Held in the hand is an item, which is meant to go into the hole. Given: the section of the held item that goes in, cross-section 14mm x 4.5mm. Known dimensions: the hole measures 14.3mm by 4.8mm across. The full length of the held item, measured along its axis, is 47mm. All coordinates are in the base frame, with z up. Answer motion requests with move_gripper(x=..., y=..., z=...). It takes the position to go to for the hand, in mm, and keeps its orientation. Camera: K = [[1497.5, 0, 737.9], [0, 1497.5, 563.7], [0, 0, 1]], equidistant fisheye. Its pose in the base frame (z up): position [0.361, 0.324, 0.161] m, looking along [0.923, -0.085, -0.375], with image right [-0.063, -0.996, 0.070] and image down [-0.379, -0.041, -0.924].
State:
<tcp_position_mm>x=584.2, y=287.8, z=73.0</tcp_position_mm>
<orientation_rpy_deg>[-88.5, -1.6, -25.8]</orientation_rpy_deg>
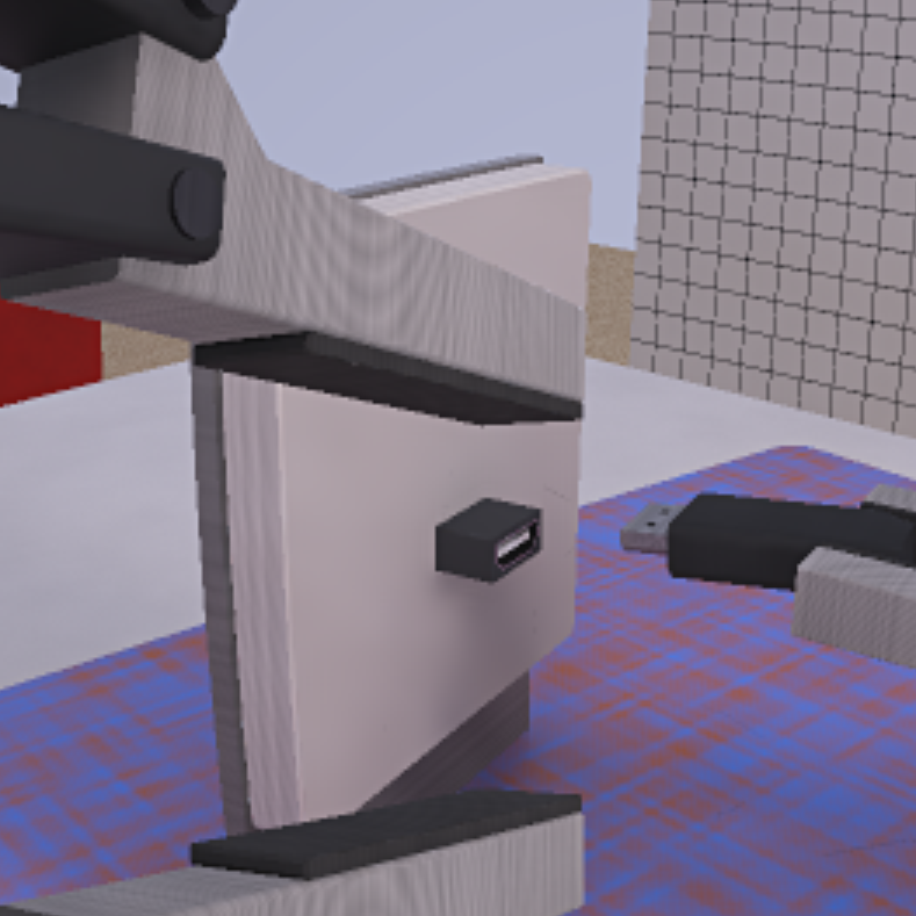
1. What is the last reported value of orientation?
[-88.5, -1.6, -25.8]
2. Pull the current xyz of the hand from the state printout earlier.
x=584.2, y=287.8, z=73.0
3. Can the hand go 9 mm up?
move_gripper(x=584.2, y=287.8, z=82.0)
